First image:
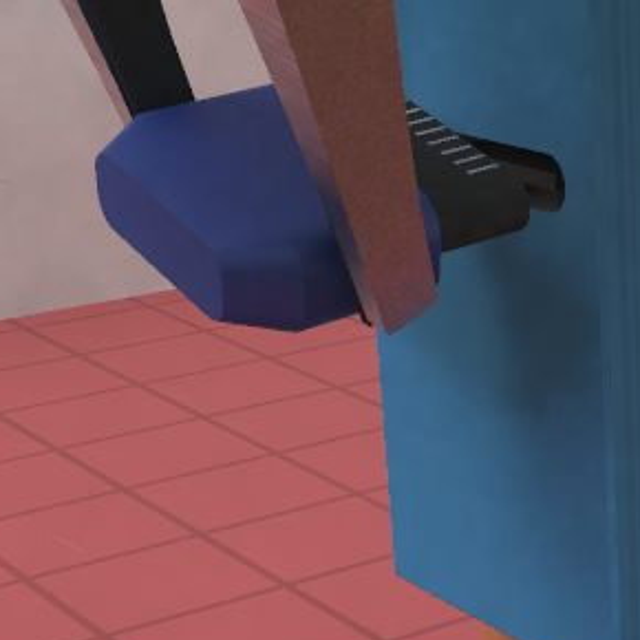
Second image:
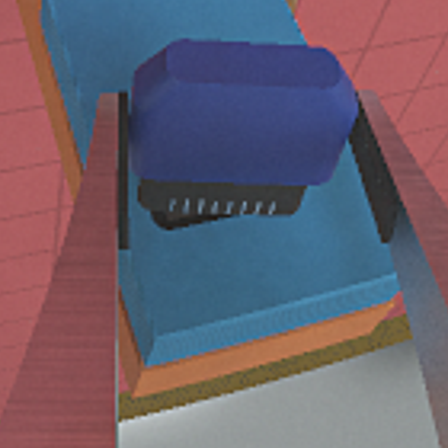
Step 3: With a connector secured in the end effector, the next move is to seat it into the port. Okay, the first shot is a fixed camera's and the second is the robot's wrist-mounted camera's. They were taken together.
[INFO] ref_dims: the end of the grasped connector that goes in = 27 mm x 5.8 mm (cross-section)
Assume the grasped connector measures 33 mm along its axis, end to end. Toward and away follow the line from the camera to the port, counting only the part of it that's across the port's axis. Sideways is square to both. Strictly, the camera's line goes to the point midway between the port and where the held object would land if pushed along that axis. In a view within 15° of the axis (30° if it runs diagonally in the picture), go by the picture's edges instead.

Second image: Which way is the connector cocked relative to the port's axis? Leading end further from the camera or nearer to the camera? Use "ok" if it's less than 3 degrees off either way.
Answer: nearer
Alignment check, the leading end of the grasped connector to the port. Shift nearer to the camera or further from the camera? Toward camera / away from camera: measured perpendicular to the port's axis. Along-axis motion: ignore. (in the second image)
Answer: further
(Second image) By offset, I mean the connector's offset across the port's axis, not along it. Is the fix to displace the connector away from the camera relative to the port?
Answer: Yes
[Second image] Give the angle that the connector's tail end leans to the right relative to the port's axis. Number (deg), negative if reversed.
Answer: -3.7
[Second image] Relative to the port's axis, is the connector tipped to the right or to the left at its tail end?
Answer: left
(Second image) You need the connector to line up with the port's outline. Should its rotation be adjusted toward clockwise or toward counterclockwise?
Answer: It should be adjusted toward counterclockwise.
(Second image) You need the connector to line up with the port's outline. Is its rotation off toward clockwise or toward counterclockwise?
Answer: It's off toward clockwise.
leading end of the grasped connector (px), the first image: (454, 156)
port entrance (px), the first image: (490, 169)
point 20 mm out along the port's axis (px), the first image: (324, 194)
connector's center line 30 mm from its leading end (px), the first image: (188, 227)
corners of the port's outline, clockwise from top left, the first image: (422, 124), (562, 157), (565, 217), (425, 179)
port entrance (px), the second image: (227, 201)
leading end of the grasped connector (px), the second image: (219, 200)
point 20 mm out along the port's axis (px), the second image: (251, 139)
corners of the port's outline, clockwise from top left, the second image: (147, 201), (291, 170), (303, 200), (157, 233)
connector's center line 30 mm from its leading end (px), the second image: (250, 79)
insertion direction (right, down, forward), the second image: [-0.10, 0.61, 0.78]
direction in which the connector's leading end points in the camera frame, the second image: [-0.07, 0.68, 0.73]
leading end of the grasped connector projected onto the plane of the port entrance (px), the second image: (211, 219)
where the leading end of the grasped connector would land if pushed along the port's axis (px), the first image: (509, 148)
